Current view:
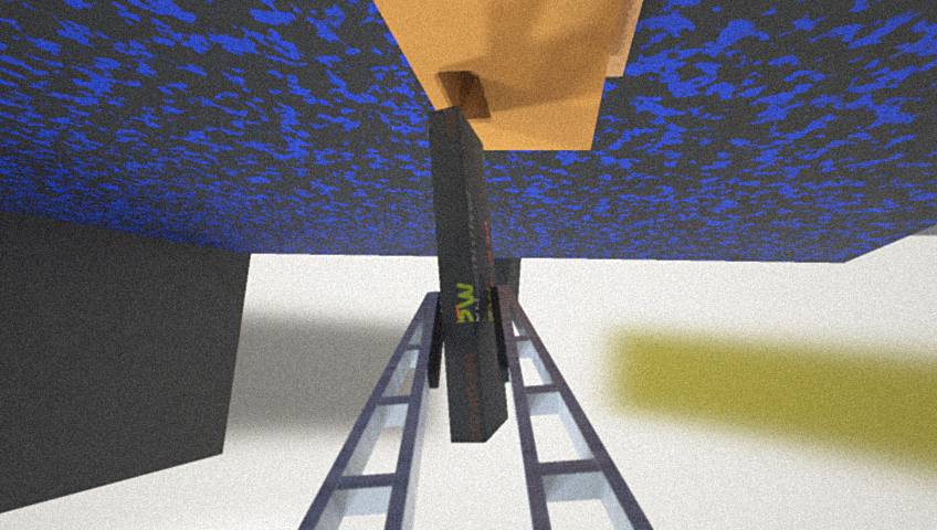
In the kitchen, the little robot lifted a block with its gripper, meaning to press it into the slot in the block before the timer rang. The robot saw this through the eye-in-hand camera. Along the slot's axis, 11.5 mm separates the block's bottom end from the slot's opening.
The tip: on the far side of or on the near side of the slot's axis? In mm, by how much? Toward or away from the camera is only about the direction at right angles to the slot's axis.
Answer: near side, 2.8 mm

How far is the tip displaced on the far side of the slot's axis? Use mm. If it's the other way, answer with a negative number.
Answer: -2.8

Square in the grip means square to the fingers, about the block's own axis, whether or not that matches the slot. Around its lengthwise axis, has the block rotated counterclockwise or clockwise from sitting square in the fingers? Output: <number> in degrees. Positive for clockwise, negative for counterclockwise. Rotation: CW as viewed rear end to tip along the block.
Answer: -14

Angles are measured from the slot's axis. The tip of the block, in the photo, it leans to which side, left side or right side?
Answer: left

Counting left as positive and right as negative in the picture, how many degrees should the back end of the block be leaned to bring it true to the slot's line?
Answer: 9°

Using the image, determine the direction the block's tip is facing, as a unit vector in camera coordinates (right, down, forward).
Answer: [-0.08, -0.98, 0.16]

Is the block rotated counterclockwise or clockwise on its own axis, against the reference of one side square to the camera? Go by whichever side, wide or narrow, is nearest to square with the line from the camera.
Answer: counterclockwise

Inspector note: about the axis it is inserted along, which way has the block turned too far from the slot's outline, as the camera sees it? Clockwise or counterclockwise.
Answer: counterclockwise

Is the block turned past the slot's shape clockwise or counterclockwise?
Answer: counterclockwise

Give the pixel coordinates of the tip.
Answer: [457, 129]

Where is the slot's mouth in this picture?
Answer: [466, 100]

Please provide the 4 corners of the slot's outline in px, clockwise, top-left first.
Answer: [435, 73], [476, 72], [491, 121], [458, 121]

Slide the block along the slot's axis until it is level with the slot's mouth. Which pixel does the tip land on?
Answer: [460, 94]

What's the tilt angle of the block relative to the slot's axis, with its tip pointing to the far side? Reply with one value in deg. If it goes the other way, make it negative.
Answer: 3

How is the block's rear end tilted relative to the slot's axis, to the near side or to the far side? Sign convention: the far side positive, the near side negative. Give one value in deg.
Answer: -3

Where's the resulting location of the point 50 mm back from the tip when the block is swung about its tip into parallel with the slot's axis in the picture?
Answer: [442, 290]
